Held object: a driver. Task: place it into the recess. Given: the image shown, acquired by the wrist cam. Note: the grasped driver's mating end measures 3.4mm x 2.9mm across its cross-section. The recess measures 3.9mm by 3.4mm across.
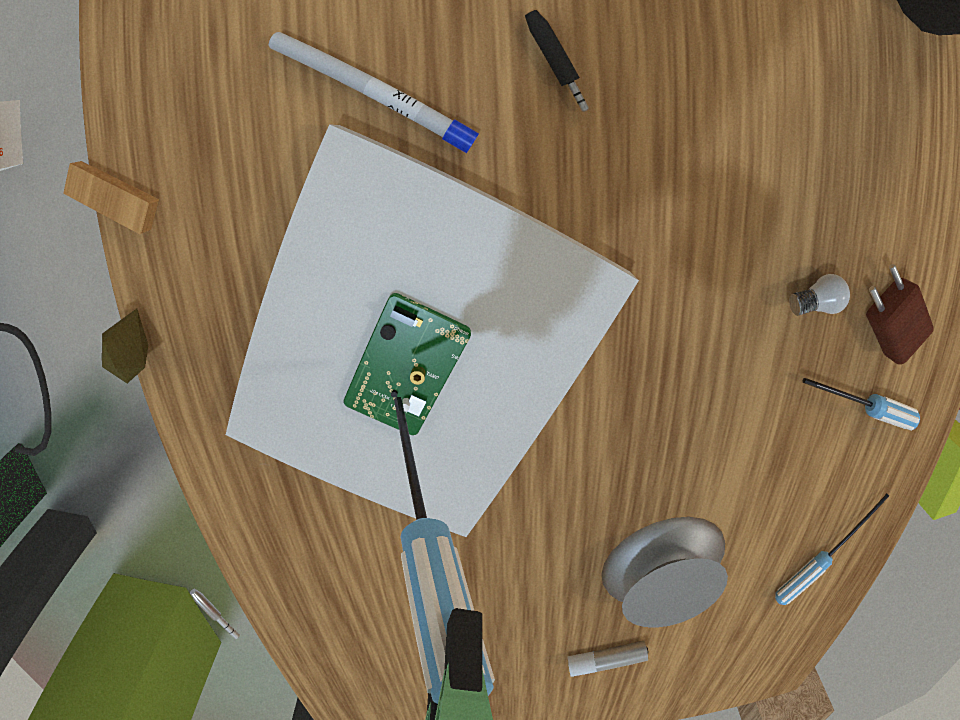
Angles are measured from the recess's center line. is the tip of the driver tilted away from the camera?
no
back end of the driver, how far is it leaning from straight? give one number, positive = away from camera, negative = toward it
+2°
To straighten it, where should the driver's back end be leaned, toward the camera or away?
It should be leaned toward the camera.
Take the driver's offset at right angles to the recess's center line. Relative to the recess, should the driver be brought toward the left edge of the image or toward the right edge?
It should be brought toward the right edge.
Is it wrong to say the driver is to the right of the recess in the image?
Yes
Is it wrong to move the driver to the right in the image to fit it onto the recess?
No
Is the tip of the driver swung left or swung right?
It's swung left.
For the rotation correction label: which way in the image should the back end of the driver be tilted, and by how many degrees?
Left, 15°
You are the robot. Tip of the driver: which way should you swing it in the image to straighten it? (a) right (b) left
a
